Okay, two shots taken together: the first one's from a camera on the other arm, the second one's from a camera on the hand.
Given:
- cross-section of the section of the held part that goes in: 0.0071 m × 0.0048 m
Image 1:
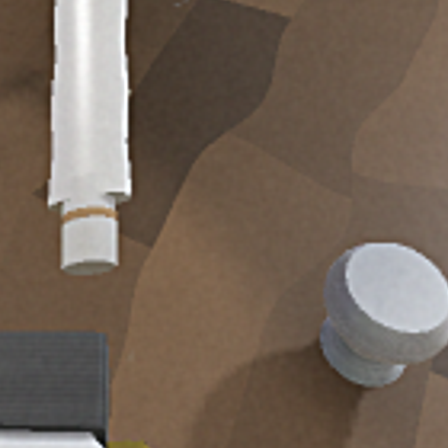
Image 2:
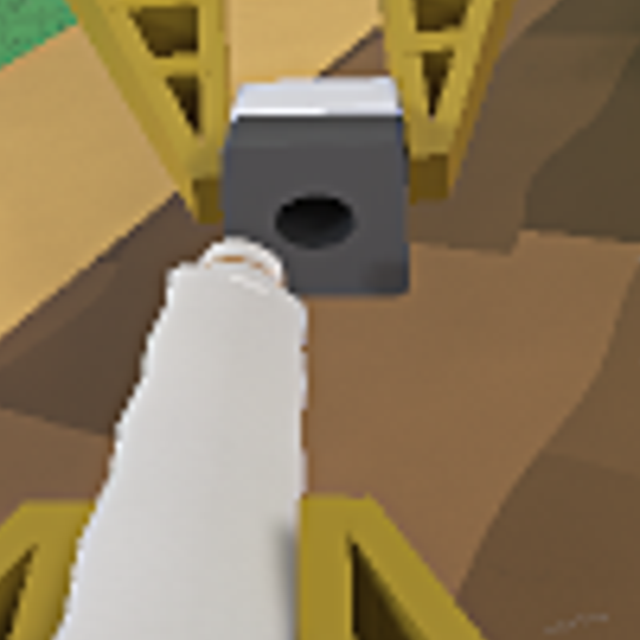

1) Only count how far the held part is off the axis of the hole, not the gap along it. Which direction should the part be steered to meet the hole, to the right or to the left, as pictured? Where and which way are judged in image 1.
It should be steered to the left.
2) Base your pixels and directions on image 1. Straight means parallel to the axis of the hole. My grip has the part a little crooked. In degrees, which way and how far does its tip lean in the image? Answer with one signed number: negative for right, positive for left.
-2°
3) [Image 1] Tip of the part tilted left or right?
Right
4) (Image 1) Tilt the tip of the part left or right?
Left
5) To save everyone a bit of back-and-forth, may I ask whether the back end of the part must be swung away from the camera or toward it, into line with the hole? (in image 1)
Away
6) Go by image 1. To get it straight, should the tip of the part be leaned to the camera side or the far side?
Lean it 7° to the camera side.
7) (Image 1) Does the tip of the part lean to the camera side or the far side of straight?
It leans to the far side, by 7°.
